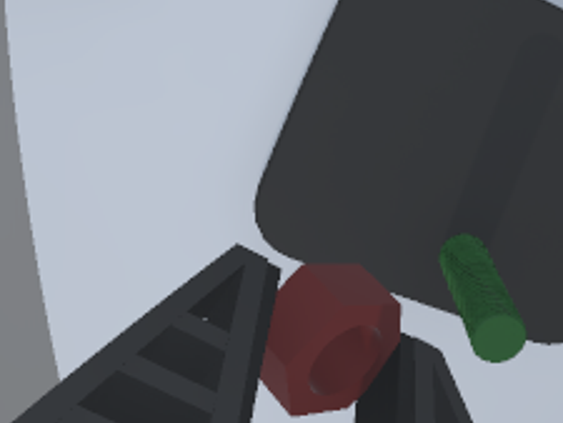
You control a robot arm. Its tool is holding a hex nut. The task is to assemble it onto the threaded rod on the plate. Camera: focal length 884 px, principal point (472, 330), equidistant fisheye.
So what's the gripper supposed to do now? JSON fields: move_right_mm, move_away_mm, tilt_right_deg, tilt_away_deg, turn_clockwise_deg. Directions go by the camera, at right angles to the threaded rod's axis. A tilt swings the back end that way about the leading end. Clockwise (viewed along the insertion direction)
{"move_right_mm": 25.6, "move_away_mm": 31.7, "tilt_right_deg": -25, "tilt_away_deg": -25, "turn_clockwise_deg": 0}
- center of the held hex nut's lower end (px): (305, 317)
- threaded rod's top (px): (499, 339)
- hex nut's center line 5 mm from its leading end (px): (328, 342)
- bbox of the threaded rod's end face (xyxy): [472, 315, 526, 363]

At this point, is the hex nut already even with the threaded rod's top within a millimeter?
no
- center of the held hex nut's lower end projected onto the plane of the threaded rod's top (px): (299, 217)
